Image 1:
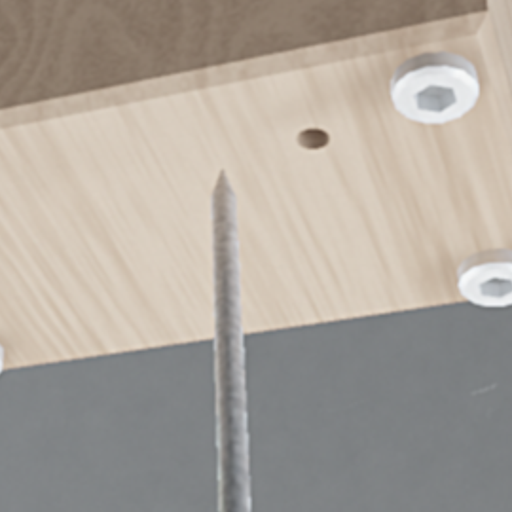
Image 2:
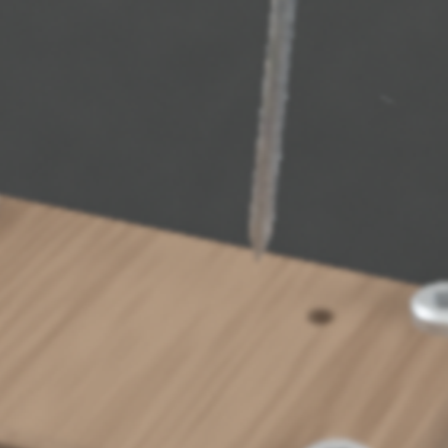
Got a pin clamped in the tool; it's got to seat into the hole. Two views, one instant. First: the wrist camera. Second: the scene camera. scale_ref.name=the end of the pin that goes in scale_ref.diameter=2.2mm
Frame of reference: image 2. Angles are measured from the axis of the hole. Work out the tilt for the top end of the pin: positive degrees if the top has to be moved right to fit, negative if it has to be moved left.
-6°
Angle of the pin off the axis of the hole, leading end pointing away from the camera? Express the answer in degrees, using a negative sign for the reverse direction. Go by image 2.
-3
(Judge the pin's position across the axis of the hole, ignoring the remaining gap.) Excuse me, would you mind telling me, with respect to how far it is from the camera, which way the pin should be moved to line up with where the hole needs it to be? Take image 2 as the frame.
Nearer the camera
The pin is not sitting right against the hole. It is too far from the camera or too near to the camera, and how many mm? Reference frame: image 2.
Too far from the camera, by 4.9 mm.
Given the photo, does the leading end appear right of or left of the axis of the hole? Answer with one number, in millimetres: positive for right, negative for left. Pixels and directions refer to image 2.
-6.0
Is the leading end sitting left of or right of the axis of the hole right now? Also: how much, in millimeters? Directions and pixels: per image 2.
left, 6.0 mm
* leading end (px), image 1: (222,170)
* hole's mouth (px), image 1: (313,139)
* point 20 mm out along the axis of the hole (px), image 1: (315,333)
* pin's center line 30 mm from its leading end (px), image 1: (232,458)
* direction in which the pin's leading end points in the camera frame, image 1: [0.03, -0.73, 0.69]
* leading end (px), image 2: (257,261)
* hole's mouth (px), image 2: (319,316)
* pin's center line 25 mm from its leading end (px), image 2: (281,27)
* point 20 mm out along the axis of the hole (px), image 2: (318,134)
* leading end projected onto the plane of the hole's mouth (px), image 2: (258,290)
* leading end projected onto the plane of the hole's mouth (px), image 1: (223,140)
